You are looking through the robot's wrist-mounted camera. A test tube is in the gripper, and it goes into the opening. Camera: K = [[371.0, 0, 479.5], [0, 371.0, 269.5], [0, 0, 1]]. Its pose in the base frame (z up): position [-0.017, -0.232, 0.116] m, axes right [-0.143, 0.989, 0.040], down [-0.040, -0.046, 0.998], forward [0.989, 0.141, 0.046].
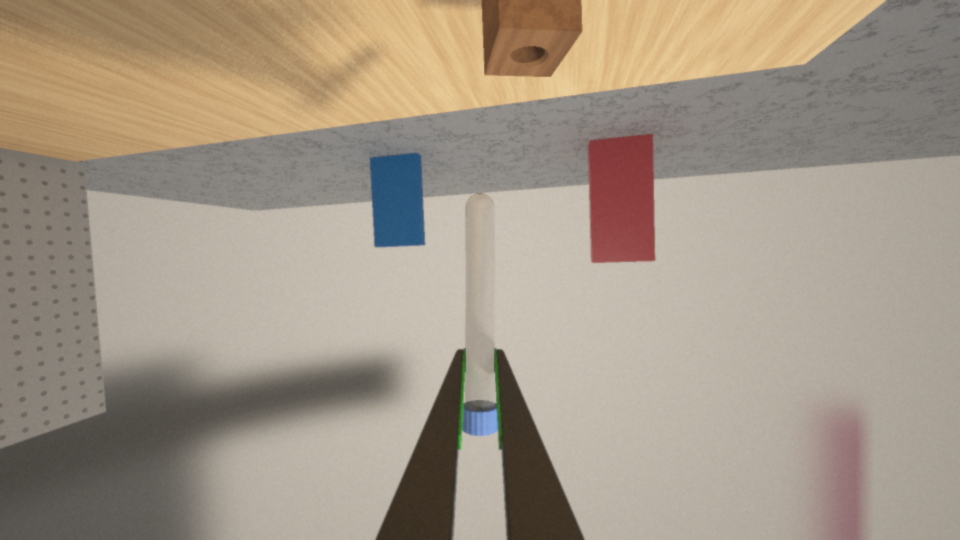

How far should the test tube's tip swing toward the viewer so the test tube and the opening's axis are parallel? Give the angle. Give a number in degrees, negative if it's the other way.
4
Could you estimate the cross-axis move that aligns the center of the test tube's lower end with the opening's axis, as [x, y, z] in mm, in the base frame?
[-14.3, 16.4, 0.0]
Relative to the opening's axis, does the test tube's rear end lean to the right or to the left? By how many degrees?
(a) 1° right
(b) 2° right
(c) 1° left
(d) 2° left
d
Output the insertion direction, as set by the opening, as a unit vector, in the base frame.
[0.00, 0.00, -1.00]
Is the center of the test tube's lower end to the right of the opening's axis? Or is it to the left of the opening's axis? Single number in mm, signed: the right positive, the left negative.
-19
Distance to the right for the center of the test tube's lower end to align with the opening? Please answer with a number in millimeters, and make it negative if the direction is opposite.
19
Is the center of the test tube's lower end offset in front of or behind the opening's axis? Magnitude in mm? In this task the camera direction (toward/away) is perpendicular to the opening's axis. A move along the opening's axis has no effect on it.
behind, 10 mm
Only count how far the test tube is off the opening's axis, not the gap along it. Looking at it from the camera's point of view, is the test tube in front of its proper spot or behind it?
behind
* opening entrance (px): (527, 57)
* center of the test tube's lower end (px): (479, 193)
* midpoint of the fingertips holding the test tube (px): (480, 354)
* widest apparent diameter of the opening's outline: 35 px
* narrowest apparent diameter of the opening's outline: 18 px
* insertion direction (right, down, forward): [-0.04, -1.00, -0.05]
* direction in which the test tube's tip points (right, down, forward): [0.00, -1.00, 0.02]
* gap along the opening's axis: 44 mm
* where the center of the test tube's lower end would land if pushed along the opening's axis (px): (475, 75)
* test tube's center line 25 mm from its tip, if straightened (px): (482, 259)
